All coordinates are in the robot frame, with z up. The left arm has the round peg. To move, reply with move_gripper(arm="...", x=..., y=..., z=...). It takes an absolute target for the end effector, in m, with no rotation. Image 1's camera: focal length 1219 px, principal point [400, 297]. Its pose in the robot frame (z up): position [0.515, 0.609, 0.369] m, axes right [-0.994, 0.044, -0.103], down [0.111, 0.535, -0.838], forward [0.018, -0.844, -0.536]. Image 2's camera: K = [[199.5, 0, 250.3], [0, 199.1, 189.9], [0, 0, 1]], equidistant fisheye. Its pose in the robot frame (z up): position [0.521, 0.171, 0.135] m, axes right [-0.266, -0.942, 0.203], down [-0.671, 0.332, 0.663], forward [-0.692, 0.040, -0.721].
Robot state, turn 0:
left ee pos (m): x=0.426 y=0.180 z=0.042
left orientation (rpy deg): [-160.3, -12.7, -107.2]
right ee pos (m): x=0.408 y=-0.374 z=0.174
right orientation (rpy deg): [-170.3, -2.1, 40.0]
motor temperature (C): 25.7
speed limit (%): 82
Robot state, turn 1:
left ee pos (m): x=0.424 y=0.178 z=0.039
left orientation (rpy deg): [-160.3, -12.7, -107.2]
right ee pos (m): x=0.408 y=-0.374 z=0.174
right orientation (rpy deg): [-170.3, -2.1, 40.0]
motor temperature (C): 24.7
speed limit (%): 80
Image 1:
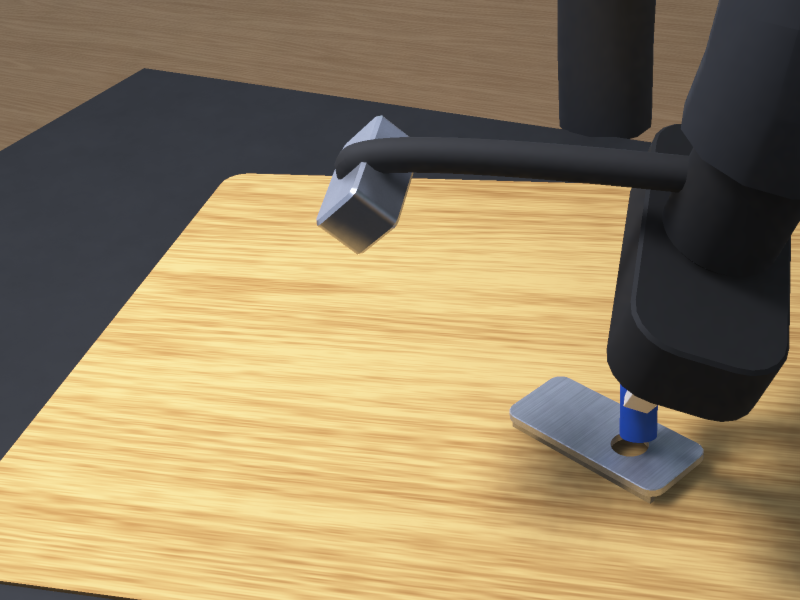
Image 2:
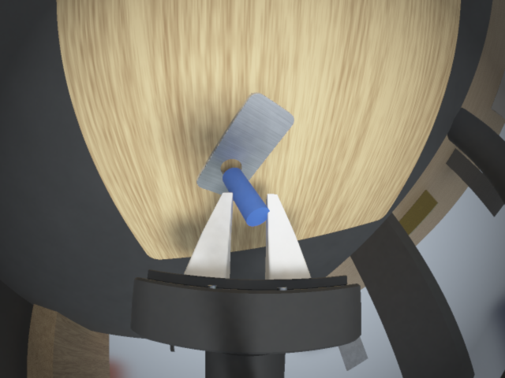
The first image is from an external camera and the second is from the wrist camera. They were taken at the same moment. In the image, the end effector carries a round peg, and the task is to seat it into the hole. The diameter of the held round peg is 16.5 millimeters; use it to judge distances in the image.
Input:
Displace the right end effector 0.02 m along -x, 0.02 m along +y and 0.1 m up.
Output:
move_gripper(arm="right", x=0.388, y=-0.354, z=0.274)

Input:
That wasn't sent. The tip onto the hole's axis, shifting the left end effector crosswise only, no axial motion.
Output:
move_gripper(arm="left", x=0.428, y=0.177, z=0.039)
